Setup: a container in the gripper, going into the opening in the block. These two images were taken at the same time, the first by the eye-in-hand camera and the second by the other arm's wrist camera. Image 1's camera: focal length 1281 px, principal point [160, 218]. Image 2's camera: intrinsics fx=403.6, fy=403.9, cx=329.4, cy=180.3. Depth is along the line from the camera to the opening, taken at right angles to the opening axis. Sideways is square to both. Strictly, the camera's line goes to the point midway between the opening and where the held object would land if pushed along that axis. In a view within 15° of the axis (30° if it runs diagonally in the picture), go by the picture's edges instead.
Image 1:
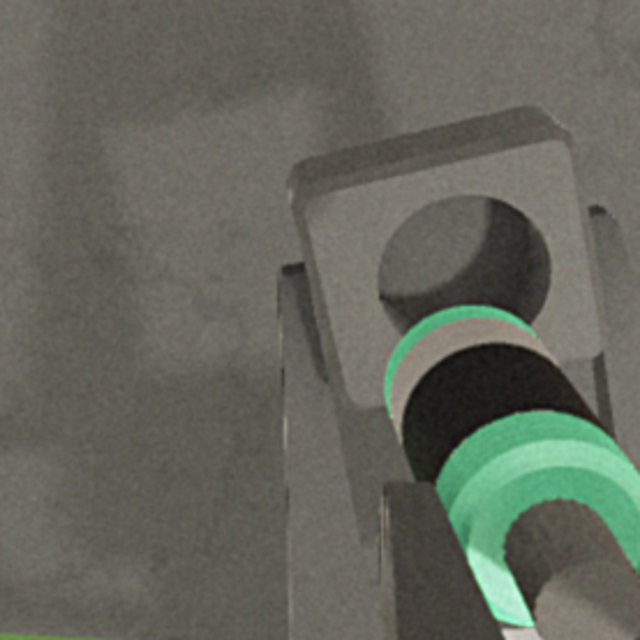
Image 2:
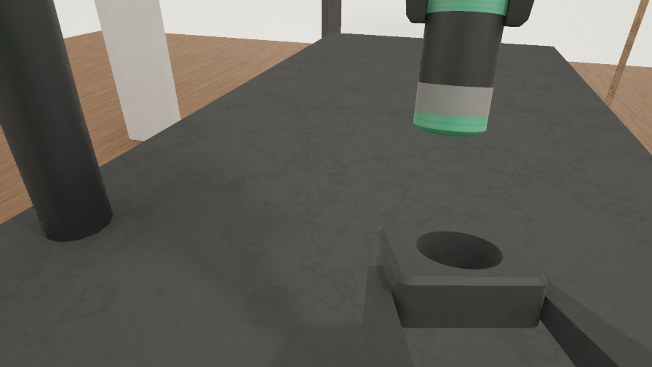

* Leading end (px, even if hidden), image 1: [463, 377]
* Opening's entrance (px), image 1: [464, 277]
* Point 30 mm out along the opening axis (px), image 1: [504, 348]
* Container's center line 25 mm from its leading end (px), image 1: [510, 461]
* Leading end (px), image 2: [448, 131]
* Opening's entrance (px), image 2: [458, 248]
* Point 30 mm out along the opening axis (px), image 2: [469, 165]
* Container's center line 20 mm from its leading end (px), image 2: [457, 68]
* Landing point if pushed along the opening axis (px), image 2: [434, 245]
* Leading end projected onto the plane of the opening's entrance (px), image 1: [416, 276]
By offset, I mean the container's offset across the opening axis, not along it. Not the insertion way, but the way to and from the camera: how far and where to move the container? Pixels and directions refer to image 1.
4.0 mm farther from the camera
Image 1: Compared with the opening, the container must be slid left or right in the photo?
Right
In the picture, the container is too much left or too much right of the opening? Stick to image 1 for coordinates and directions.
Too much left
